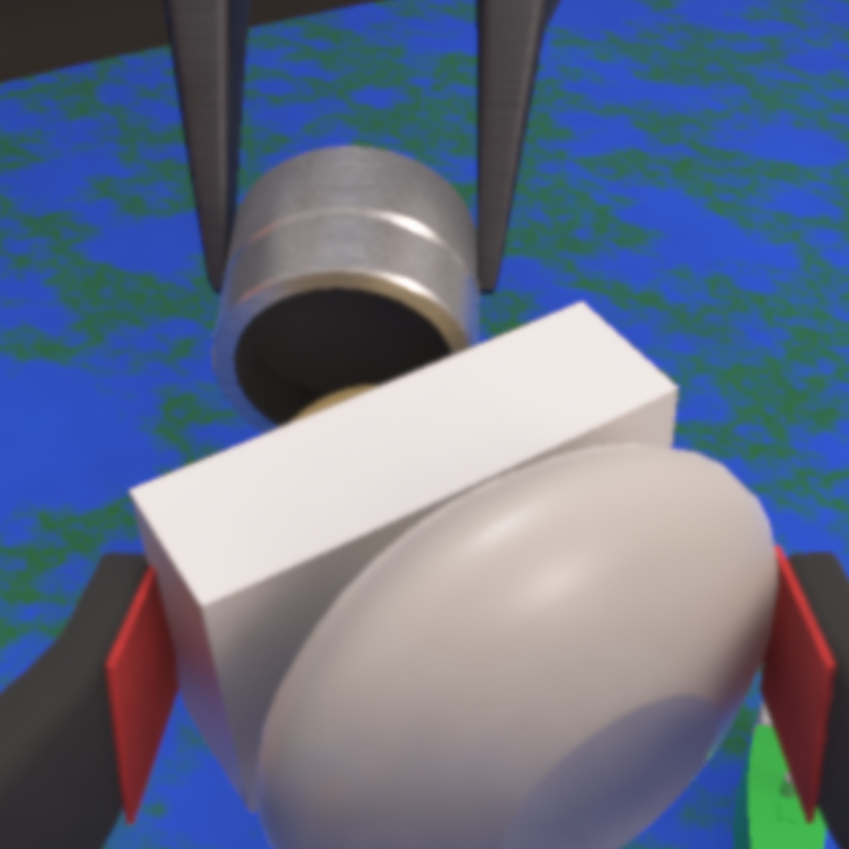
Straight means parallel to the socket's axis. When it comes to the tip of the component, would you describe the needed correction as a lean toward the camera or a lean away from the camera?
Toward
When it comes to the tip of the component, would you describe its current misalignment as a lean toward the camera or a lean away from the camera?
Away
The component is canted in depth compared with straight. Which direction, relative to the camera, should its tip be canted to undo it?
Toward the camera
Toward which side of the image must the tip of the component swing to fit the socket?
Right
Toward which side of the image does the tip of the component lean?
Left
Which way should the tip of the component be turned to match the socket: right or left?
Right
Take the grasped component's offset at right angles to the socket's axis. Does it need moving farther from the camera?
No.
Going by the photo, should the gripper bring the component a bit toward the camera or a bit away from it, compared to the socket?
A bit toward the camera, 3.3 mm.
